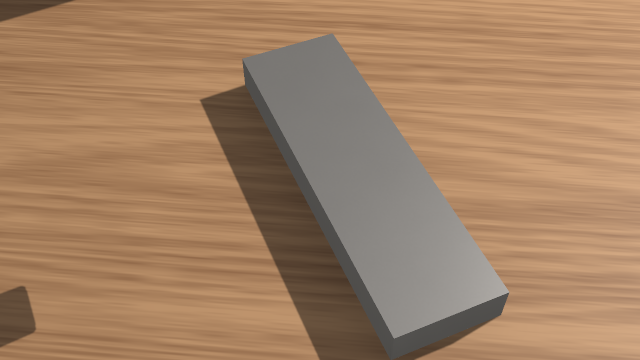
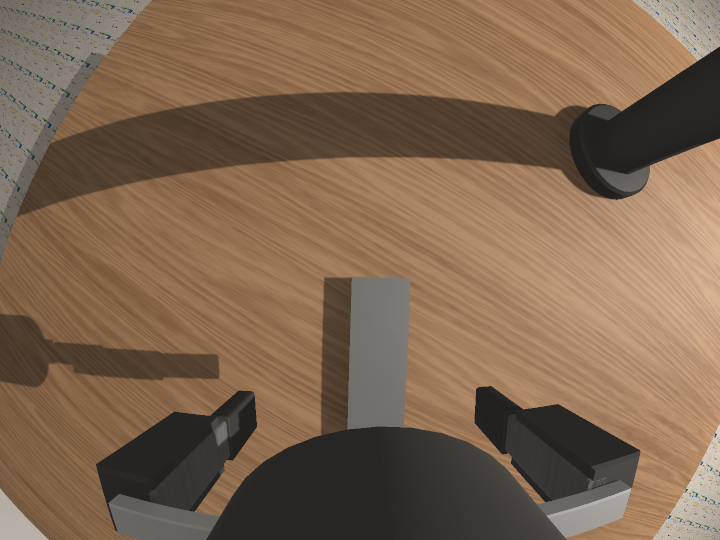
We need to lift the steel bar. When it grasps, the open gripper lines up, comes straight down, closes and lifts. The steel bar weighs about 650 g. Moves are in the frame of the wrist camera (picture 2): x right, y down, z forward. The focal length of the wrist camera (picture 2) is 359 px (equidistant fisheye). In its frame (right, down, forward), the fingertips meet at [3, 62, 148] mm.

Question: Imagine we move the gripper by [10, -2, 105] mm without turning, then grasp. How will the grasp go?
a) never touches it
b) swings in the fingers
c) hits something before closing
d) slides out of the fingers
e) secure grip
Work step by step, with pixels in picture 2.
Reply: Open fingertips: [309, 353] and [443, 350]
Their height above the table: 8 mm
Way in: clear.
The fingers overlap it by 7 mm from their tips.
Width at the pads: 41 mm
Once gripped, the pads press on it head-on.
Weight: about 650 g
Center of mass: [377, 373], 16 mm horizontally from the middle of where it's gripped
The pads can hold that.
Answer: e

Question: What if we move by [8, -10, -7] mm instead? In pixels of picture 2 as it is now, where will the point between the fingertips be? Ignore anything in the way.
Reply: [385, 396]

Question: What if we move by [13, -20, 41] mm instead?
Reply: [390, 348]
